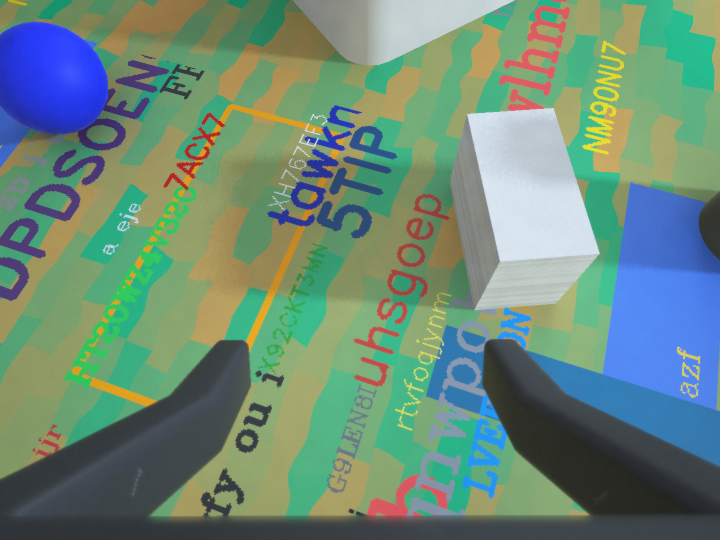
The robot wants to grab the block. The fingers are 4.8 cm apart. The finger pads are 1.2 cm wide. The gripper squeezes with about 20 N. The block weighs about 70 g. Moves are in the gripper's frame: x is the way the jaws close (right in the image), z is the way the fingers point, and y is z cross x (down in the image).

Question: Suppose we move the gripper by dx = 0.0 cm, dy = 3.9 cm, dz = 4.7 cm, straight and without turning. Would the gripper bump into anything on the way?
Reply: No.

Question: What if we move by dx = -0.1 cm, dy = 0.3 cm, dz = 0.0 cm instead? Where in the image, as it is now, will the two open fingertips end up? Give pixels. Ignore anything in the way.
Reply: (246, 379) and (479, 378)

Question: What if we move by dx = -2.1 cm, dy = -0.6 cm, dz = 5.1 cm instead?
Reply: (213, 275) and (374, 274)
